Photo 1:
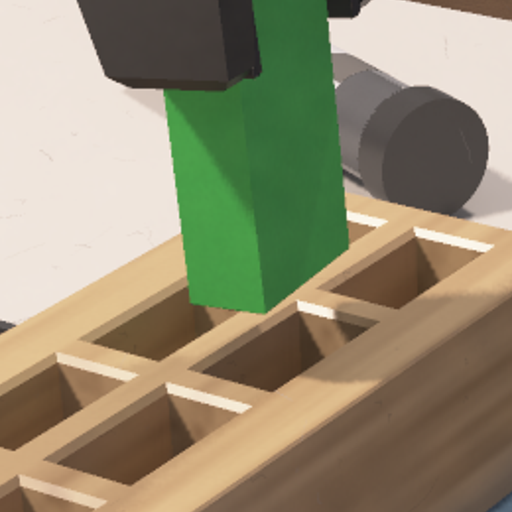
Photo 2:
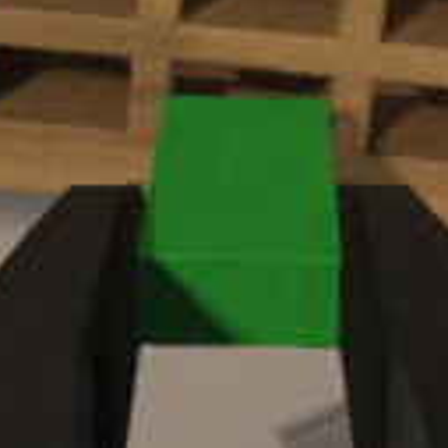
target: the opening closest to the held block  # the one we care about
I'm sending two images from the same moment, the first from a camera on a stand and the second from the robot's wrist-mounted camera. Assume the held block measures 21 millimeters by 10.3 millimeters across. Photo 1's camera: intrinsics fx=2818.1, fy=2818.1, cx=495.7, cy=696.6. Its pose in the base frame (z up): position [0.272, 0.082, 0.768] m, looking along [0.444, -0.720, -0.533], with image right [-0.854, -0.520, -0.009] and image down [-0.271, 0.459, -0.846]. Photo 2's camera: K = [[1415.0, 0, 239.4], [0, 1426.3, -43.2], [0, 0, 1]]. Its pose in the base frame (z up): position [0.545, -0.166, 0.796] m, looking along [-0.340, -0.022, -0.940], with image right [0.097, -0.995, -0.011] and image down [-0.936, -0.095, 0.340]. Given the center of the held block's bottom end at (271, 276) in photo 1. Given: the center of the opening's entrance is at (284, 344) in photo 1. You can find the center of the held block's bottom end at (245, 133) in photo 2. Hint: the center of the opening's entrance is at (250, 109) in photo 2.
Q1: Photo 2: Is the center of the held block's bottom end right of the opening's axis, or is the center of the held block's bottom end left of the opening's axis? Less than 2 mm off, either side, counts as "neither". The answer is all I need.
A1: neither
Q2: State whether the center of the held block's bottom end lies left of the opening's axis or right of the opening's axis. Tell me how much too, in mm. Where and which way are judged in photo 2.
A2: 0.6 mm left
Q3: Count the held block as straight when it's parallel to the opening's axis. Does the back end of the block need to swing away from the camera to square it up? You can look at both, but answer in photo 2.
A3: Yes
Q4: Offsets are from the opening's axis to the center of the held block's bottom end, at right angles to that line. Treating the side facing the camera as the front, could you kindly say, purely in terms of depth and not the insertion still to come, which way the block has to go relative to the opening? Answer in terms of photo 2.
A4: Toward the back
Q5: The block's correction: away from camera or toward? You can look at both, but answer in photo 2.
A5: Away from the camera.
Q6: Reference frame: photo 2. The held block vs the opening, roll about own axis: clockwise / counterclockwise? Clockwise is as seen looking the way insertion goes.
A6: Counterclockwise
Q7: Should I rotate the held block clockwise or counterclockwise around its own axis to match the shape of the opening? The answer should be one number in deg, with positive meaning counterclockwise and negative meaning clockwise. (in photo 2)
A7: -6
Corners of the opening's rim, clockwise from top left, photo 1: (196, 368), (298, 303), (370, 322), (270, 388)
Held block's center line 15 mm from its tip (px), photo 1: (258, 159)
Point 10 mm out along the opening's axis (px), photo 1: (280, 269)
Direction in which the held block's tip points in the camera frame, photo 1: [0.06, 0.85, 0.52]
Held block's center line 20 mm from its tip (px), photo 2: (242, 202)
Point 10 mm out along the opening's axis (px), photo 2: (249, 143)
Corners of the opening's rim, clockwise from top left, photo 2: (174, 65), (333, 80), (323, 152), (168, 138)
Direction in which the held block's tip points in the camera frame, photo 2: [0.02, -0.29, 0.96]
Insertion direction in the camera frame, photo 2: [0.01, -0.34, 0.94]
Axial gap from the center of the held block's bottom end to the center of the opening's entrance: 9.1 mm
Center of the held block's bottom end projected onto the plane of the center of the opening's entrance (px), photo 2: (245, 102)
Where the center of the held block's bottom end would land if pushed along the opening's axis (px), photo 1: (275, 345)
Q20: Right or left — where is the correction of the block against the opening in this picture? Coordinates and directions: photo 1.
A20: Right
